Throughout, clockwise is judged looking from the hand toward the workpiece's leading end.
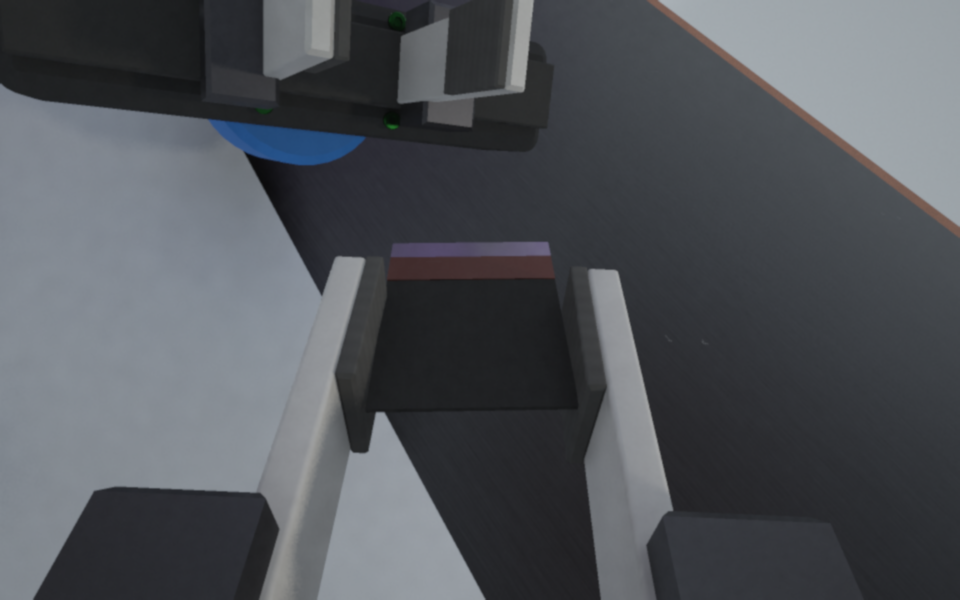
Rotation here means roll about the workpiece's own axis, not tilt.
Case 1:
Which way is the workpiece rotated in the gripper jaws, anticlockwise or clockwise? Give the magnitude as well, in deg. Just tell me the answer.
2° anticlockwise
